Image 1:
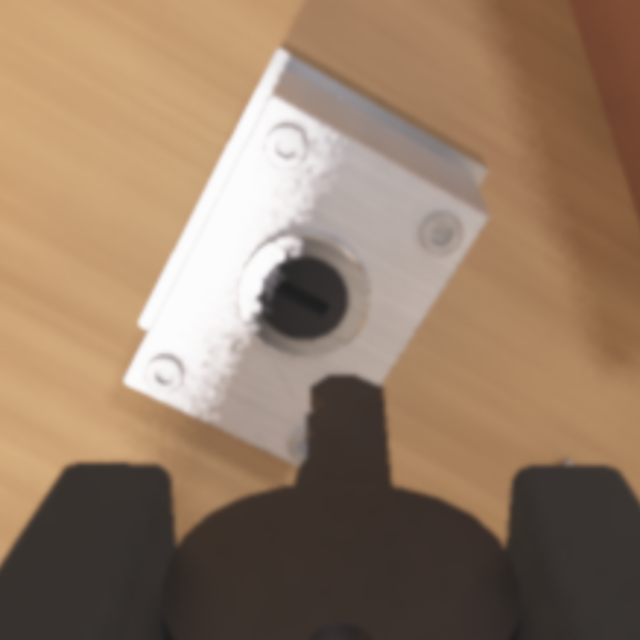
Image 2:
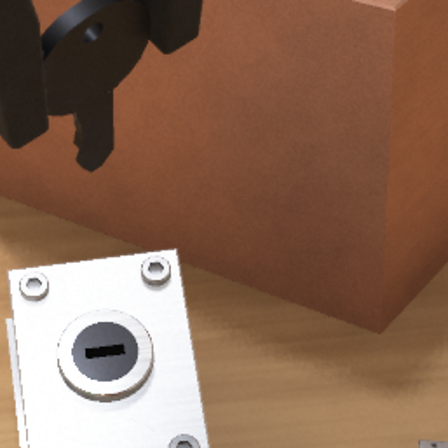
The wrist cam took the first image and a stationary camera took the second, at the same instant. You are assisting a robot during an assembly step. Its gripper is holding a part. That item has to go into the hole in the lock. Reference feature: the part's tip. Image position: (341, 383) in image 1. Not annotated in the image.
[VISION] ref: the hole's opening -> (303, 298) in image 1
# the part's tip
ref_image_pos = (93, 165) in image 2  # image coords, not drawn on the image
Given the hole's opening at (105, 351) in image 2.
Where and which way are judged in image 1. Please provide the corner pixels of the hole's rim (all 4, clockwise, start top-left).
(283, 279), (331, 304), (323, 317), (275, 292)
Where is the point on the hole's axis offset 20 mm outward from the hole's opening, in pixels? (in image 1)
(295, 352)
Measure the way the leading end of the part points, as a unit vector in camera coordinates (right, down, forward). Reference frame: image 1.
[0.01, -0.41, 0.91]
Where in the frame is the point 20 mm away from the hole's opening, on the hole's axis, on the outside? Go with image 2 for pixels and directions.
(102, 307)
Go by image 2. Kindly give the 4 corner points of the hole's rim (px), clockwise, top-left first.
(84, 348), (123, 343), (125, 354), (86, 359)
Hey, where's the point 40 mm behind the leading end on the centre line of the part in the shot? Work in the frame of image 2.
(87, 26)
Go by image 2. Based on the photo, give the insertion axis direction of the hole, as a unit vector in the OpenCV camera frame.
[0.09, 0.40, 0.91]
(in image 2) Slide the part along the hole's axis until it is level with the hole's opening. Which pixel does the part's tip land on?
(100, 297)
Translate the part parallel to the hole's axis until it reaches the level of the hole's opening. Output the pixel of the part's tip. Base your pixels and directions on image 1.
(348, 230)
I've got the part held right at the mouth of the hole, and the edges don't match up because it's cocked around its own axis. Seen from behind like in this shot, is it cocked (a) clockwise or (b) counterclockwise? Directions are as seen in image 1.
b
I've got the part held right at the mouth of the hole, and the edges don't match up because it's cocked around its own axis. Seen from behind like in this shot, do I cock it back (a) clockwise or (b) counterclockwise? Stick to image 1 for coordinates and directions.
a
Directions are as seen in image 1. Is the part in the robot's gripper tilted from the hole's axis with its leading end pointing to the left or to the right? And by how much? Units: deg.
Left, 1°
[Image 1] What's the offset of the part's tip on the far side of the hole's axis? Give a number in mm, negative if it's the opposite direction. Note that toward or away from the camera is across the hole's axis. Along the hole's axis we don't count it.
-11.6
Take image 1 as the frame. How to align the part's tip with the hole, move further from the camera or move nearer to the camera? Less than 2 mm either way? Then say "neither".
Further
